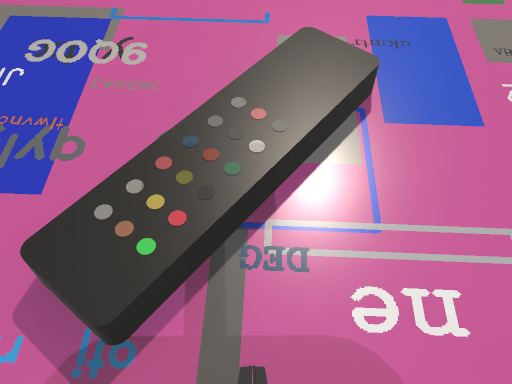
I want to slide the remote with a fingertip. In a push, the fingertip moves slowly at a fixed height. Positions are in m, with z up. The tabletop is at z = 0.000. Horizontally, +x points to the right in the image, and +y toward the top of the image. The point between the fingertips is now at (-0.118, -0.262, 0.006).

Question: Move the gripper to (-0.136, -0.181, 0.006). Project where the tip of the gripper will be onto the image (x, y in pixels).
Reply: (212, 182)

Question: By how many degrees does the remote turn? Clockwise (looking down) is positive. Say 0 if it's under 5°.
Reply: 13
